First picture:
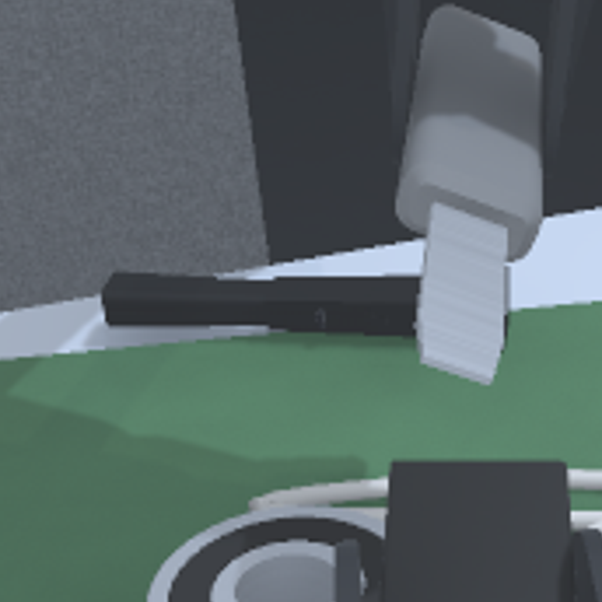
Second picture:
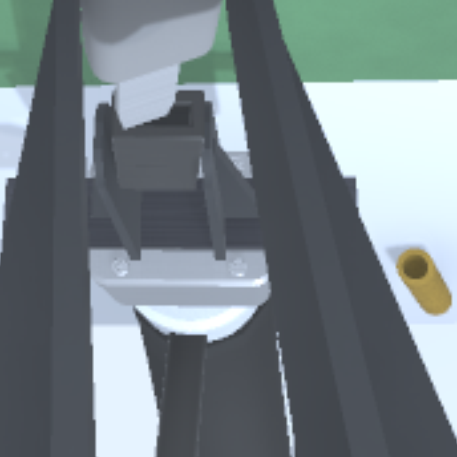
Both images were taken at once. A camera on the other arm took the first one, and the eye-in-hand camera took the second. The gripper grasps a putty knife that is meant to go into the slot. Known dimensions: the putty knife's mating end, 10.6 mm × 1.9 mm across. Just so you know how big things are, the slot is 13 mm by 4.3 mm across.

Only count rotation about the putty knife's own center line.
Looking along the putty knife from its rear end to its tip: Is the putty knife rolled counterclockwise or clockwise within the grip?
Counterclockwise
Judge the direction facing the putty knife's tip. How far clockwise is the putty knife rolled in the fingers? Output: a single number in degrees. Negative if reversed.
+16
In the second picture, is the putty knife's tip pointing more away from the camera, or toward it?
Away
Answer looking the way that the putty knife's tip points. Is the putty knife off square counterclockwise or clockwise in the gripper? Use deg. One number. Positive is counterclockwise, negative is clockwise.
+16
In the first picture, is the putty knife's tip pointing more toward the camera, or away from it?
Toward
